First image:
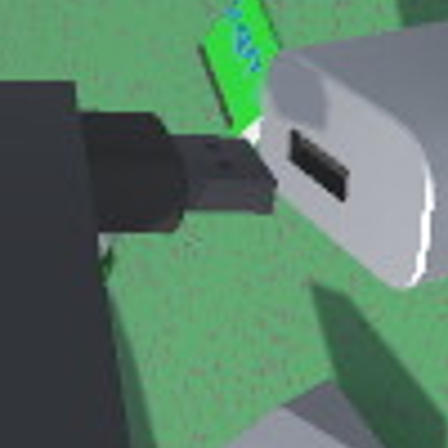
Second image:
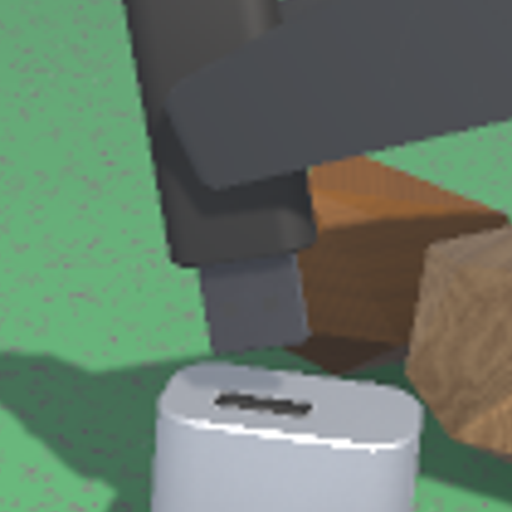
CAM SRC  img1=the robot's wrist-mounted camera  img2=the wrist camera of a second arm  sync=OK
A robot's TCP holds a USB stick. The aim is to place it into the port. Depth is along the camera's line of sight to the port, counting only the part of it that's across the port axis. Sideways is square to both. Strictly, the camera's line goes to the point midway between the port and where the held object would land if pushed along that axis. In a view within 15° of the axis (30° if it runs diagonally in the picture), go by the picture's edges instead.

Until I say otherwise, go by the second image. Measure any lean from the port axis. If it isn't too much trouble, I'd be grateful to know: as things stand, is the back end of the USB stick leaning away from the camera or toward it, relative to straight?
Away
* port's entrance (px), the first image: (317, 164)
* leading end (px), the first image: (259, 174)
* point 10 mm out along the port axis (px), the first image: (250, 180)
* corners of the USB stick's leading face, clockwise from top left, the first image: (247, 135), (279, 180), (273, 215), (241, 168)
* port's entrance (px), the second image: (263, 404)
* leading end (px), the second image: (260, 345)
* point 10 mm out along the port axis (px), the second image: (269, 331)
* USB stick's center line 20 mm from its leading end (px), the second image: (234, 190)
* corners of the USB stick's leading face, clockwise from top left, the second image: (217, 346), (309, 335), (305, 344), (211, 356)
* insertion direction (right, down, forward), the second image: [-0.09, 0.92, 0.38]
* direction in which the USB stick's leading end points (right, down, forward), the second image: [0.16, 0.96, 0.25]
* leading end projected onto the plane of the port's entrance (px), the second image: (256, 403)
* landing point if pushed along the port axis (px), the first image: (312, 161)
